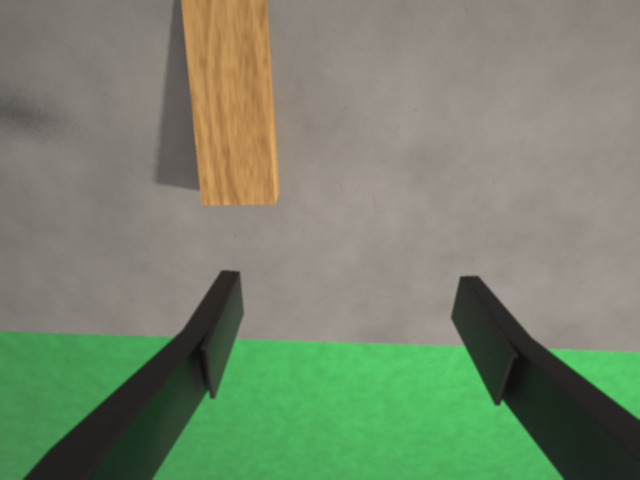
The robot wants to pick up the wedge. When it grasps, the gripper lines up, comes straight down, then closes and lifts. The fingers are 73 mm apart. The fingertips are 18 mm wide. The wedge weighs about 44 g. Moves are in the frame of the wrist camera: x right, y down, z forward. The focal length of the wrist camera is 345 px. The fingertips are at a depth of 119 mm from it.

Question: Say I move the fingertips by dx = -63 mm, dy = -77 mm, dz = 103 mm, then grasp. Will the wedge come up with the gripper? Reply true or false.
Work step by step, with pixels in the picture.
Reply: Open fingertips: (180, 147) and (293, 150)
Their height above the table: 7 mm
Way in: clear.
The fingers overlap it by 13 mm from their tips.
Width at the pads: 46 mm
Once gripped, the pads press on it head-on.
Weight: about 44 g
Center of mass: (236, 132), 10 mm horizontally from the middle of where it's gripped
The pads can hold that.
Answer: true

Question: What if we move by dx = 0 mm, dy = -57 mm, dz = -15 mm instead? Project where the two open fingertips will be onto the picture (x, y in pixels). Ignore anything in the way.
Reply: (231, 109) and (474, 114)

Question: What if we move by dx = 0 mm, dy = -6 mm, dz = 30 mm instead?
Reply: (258, 268) and (427, 272)

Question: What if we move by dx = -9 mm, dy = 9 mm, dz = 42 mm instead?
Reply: (243, 297) and (399, 300)
